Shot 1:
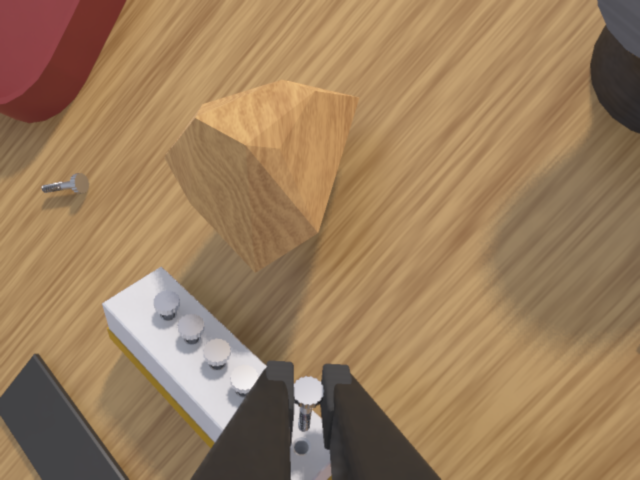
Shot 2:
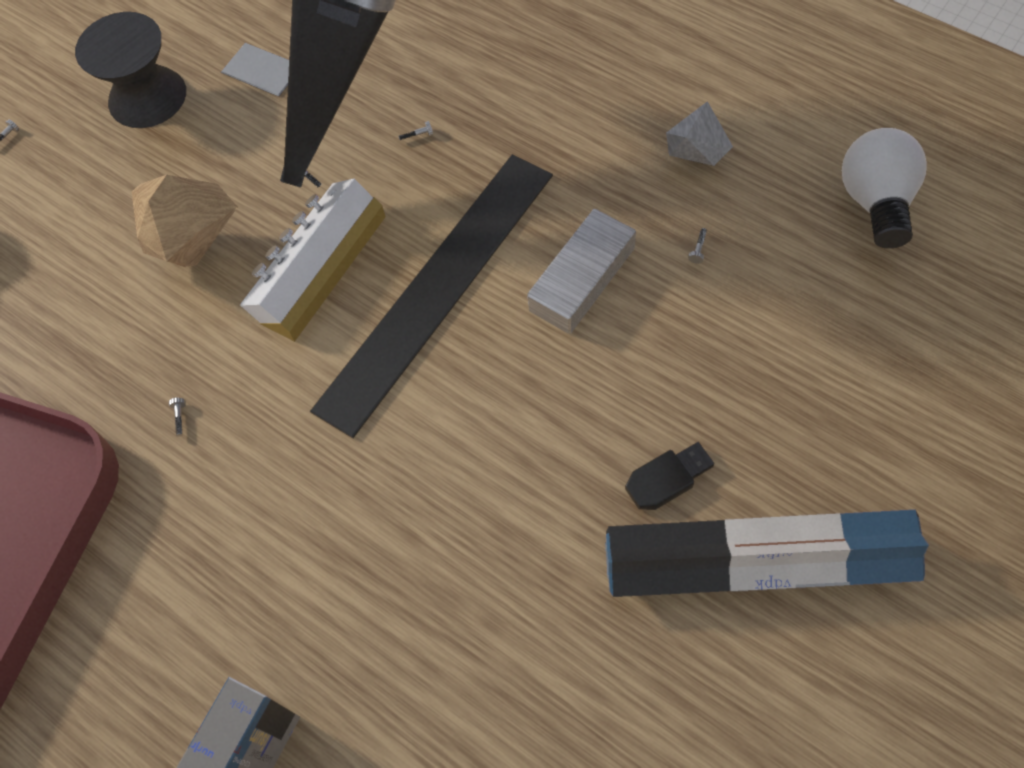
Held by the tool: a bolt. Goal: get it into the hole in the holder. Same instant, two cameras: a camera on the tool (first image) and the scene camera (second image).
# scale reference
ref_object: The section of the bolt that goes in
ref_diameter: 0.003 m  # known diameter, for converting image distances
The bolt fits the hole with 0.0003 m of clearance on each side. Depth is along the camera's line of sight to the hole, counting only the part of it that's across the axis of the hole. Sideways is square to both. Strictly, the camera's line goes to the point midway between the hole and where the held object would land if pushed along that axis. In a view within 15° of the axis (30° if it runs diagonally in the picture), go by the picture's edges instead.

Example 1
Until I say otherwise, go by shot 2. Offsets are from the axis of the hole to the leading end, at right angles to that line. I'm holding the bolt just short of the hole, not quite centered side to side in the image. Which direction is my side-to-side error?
Leftward.

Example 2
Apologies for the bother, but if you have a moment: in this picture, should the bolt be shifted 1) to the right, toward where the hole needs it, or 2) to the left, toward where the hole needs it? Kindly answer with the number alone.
1

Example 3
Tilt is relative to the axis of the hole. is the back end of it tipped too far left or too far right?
left
